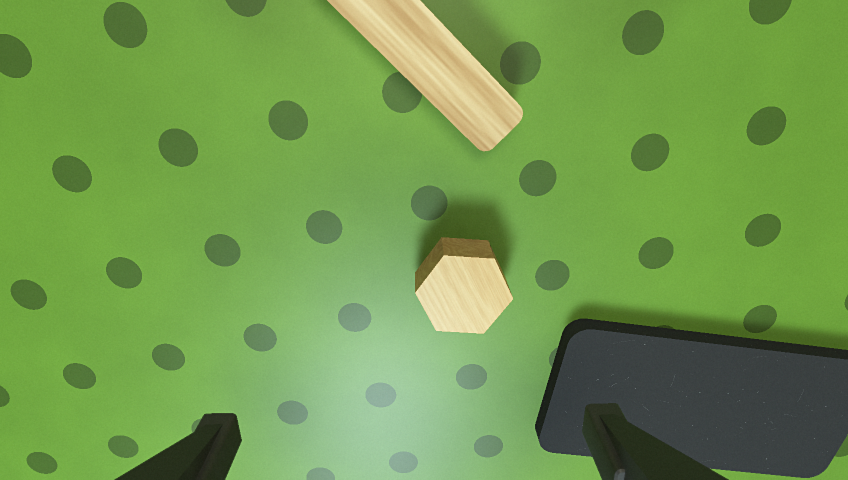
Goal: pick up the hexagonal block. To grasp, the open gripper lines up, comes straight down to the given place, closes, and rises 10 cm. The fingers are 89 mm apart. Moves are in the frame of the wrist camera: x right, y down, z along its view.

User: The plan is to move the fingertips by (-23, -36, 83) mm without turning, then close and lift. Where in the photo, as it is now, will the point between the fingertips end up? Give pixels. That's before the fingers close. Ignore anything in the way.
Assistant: (363, 266)

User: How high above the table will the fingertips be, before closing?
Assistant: 4 mm

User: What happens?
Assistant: A finger hits the hexagonal block on the way in.
